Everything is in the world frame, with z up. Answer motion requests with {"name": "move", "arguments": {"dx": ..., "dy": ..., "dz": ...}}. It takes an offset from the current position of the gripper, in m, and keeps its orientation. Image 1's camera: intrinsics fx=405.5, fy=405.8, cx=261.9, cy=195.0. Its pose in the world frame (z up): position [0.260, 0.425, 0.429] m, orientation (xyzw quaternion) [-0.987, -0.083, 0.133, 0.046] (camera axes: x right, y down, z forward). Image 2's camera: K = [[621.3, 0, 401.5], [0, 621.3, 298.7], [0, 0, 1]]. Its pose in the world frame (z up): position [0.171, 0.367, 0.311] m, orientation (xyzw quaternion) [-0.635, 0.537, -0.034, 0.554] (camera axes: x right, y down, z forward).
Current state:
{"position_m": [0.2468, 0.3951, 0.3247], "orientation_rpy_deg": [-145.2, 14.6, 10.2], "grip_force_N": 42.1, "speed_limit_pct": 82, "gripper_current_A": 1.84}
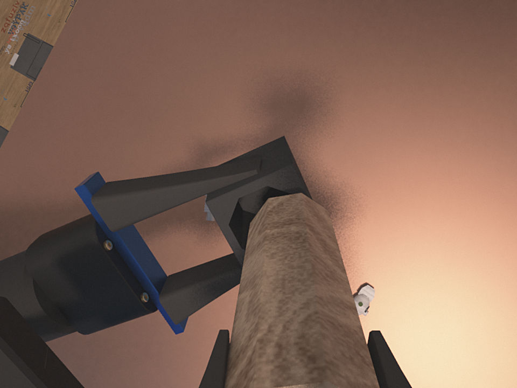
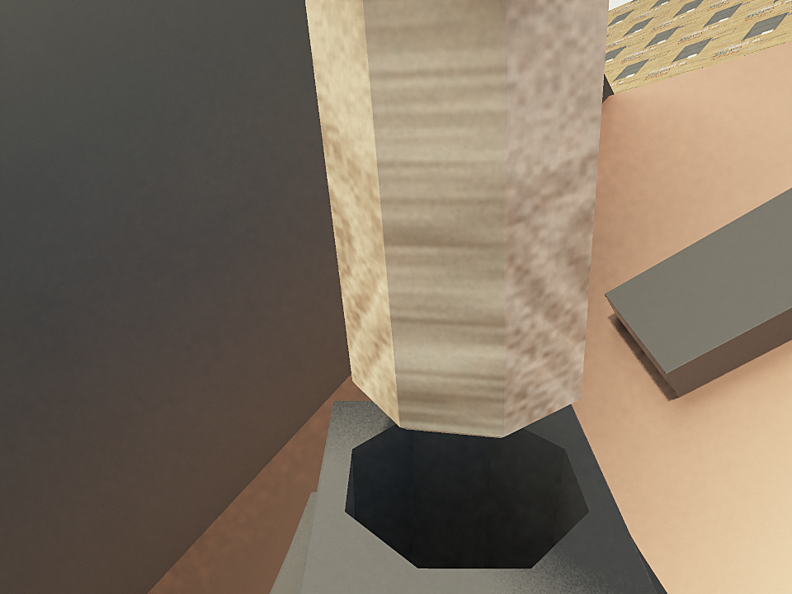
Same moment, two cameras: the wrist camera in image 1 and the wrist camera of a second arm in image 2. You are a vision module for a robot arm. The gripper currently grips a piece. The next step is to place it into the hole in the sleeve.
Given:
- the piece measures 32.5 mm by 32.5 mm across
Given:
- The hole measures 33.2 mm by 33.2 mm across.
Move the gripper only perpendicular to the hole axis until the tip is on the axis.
{"name": "move", "arguments": {"dx": -0.0084, "dy": -0.0041, "dz": 0.0012}}
